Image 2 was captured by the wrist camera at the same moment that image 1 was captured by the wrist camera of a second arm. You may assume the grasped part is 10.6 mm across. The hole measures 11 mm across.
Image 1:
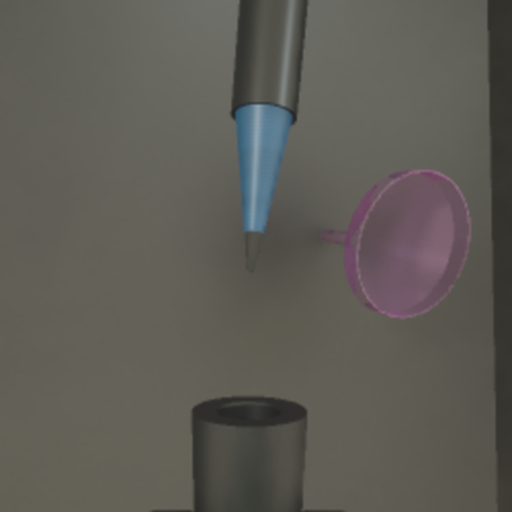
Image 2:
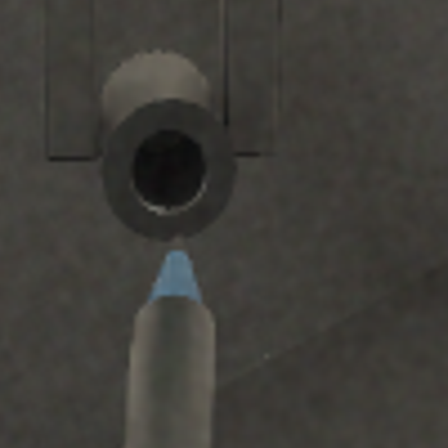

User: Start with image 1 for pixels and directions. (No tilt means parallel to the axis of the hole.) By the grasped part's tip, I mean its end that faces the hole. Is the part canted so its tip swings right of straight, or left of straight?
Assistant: Left
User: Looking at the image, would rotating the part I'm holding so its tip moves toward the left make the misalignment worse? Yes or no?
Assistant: Yes
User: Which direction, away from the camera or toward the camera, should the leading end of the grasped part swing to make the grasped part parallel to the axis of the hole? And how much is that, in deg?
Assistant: 13 degrees away
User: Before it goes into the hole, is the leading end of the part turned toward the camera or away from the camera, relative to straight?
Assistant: toward
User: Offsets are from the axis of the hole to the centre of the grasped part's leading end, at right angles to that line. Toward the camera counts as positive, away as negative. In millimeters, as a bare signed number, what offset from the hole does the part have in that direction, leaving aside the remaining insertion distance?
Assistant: -3.5
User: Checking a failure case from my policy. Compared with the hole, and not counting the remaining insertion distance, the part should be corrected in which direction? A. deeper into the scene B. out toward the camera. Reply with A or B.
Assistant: B
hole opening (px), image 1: [249, 410]
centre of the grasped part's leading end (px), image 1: [250, 270]
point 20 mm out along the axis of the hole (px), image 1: [251, 289]
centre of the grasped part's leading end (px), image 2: [178, 239]
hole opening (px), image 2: [169, 172]
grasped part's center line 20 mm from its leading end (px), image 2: [174, 318]
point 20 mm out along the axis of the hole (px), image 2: [177, 207]
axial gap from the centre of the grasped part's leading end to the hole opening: 22.7 mm
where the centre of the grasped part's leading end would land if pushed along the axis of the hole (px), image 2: [169, 196]
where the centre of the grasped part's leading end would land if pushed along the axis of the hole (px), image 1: [248, 405]
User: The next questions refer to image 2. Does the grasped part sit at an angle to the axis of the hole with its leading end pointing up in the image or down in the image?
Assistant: up
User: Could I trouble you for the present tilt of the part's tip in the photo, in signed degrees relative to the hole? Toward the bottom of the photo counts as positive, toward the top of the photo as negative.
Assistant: -13°
